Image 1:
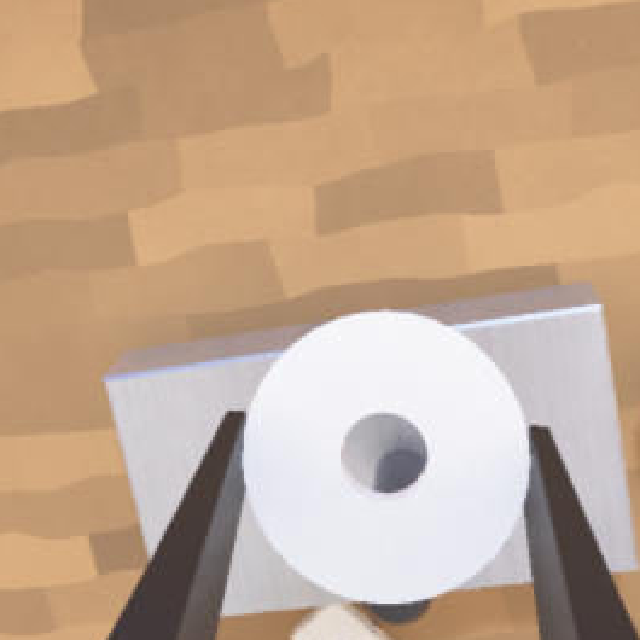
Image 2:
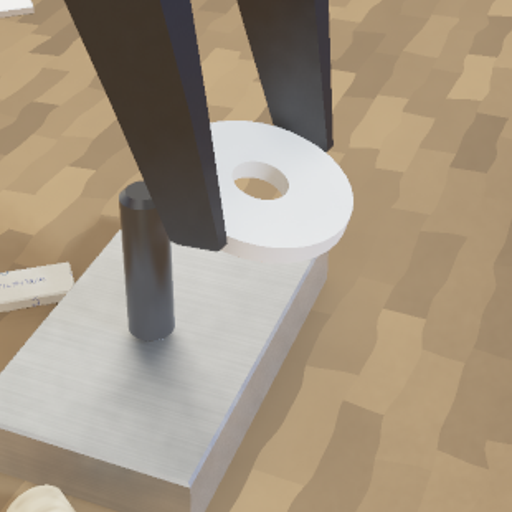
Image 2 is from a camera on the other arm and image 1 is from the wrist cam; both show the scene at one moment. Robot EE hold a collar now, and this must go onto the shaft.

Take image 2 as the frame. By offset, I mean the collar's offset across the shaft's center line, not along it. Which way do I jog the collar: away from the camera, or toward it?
away
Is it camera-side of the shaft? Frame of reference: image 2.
Yes.
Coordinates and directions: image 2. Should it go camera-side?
No.
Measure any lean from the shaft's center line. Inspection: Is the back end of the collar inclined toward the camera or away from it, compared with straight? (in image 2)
The back end is inclined 9° toward the camera.
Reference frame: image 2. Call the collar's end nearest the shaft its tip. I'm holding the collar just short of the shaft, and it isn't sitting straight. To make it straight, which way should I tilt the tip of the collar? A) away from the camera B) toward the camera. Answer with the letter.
B
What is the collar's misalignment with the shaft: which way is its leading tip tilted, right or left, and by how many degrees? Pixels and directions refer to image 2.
Left, 13 degrees
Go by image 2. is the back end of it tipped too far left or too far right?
right
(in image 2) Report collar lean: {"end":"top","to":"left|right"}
{"end":"top","to":"right"}
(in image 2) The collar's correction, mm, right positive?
-30.6 mm
